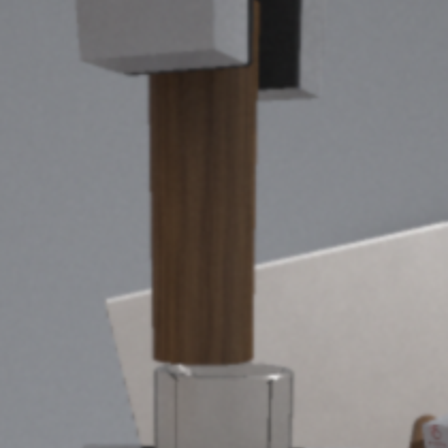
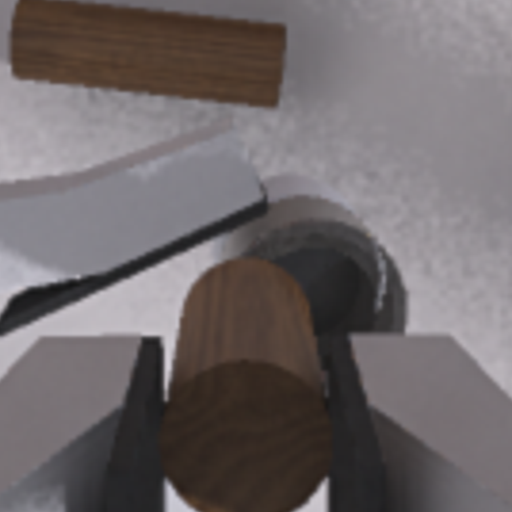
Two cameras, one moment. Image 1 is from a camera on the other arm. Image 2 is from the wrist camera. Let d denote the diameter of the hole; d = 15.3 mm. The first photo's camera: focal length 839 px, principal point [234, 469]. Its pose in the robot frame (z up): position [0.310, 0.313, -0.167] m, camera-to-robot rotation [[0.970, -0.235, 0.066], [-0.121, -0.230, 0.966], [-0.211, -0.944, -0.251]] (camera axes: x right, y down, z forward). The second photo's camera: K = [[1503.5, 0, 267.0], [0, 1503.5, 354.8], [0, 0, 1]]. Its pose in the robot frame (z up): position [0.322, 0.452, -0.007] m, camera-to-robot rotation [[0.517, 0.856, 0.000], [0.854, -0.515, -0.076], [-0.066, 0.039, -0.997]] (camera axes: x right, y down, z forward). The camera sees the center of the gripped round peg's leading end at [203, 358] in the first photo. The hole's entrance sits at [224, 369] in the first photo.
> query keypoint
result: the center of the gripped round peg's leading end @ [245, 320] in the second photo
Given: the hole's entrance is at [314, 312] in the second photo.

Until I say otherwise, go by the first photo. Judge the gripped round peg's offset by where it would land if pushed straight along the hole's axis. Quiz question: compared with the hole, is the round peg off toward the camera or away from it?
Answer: Toward it
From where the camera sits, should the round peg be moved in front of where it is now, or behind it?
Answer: behind
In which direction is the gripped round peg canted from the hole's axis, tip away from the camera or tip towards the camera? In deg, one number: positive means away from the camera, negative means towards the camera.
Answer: 2
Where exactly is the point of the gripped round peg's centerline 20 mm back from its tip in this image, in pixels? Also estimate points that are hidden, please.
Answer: [203, 218]
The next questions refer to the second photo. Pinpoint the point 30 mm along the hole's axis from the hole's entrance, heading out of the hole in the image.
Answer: [340, 374]
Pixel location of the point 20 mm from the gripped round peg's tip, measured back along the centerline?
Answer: [245, 363]
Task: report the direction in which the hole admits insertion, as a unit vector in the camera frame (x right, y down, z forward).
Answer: [-0.06, -0.23, 0.97]
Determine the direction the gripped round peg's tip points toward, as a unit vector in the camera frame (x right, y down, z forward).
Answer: [-0.02, -0.25, 0.97]
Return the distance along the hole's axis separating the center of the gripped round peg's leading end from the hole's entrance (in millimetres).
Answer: 2
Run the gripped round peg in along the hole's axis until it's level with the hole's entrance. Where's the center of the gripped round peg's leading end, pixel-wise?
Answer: [244, 316]
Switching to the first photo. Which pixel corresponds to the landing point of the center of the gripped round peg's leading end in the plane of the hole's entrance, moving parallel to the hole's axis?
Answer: [202, 374]
